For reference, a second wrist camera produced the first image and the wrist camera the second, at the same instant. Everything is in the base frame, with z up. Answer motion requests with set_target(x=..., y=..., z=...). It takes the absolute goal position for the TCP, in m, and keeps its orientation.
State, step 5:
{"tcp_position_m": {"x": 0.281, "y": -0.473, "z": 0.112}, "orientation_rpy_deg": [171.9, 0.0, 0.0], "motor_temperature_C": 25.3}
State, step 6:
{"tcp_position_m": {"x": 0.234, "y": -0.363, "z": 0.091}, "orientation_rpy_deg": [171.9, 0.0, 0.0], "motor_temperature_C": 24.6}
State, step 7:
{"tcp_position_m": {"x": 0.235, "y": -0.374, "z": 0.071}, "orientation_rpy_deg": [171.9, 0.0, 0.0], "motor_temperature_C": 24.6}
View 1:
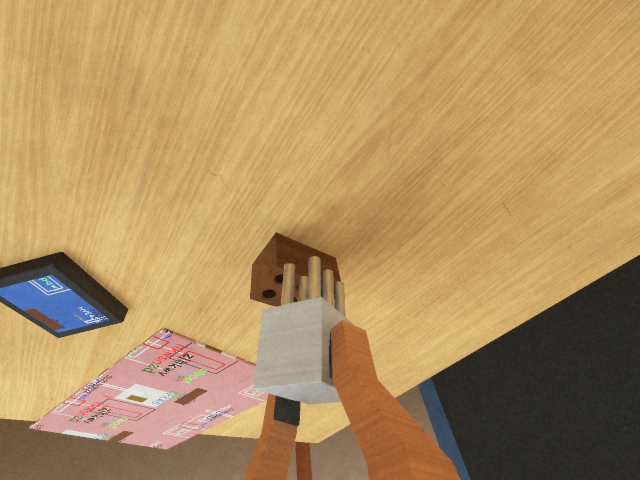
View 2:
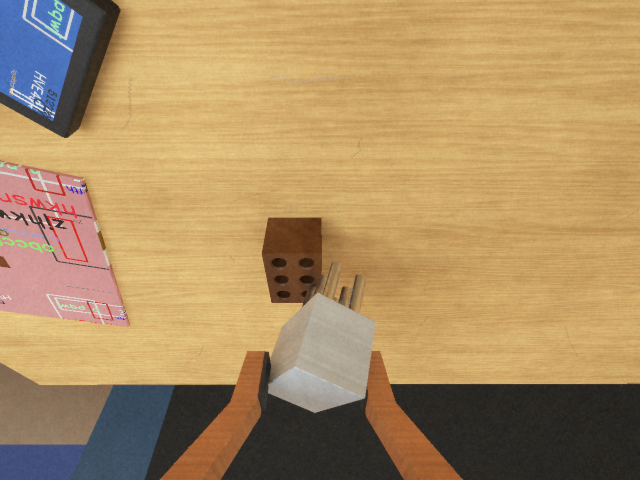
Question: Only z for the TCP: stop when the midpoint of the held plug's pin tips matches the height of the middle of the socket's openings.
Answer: set_target(x=0.235, y=-0.374, z=0.067)
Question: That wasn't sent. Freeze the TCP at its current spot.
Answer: set_target(x=0.235, y=-0.374, z=0.071)
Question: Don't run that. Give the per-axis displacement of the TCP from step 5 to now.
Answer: {"x": -0.046, "y": 0.099, "z": -0.041}
